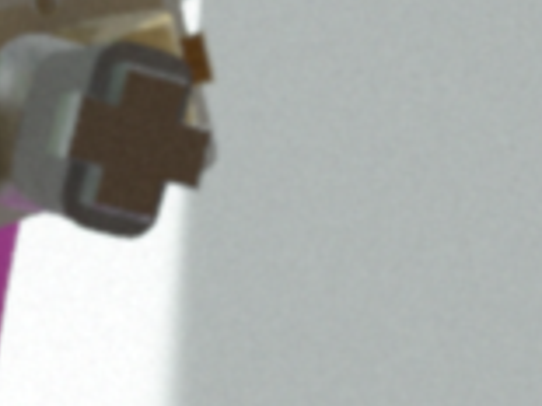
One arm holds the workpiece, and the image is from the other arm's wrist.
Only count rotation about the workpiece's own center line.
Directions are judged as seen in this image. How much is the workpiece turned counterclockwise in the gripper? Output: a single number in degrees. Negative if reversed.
-29
